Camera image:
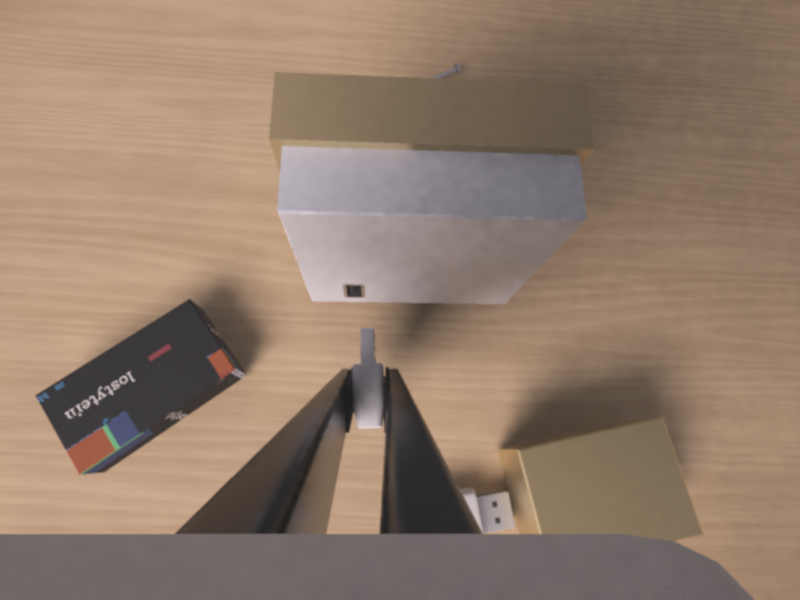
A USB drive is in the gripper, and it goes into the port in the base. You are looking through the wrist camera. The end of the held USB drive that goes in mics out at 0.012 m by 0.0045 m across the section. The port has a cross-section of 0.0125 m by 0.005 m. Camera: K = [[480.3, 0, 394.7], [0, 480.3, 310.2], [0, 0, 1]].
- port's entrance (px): (354, 291)
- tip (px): (367, 331)
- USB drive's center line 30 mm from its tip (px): (370, 422)
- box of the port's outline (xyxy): [345, 285, 361, 297]
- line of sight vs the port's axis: 72 degrees
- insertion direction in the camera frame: [0.00, -0.96, 0.27]
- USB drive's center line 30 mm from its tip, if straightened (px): (366, 422)
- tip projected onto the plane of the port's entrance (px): (368, 295)

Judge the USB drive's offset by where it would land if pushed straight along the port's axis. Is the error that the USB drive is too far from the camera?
Yes

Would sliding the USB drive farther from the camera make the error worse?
Yes

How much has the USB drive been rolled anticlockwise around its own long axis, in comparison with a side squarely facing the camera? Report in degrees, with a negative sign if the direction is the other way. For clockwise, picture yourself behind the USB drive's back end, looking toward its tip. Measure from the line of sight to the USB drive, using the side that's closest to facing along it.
3

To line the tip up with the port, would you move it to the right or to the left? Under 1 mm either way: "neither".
left

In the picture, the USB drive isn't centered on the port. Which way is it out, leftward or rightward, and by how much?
Rightward, 4.8 mm

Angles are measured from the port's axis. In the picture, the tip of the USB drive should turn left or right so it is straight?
right

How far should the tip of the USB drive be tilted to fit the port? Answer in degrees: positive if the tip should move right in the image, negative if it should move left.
+2°
